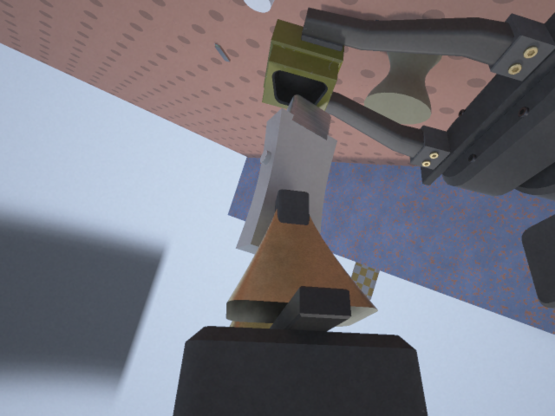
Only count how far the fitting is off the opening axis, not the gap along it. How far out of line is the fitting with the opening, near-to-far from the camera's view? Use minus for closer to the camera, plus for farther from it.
+5.7 mm
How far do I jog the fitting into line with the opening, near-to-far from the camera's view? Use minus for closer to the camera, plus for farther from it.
-5.7 mm
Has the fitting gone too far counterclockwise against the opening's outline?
No
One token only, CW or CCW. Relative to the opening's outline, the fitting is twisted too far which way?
CW
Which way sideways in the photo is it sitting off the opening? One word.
right
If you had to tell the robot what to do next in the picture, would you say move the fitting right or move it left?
I'd say move it left.
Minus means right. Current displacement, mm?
-5.9 mm
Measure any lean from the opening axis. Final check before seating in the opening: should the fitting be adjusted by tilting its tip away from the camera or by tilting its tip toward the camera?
It should be adjusted by tilting its tip 10° away from the camera.
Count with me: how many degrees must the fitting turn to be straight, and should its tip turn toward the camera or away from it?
10 degrees, away from the camera.
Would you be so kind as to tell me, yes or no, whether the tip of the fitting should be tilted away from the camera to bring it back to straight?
Yes
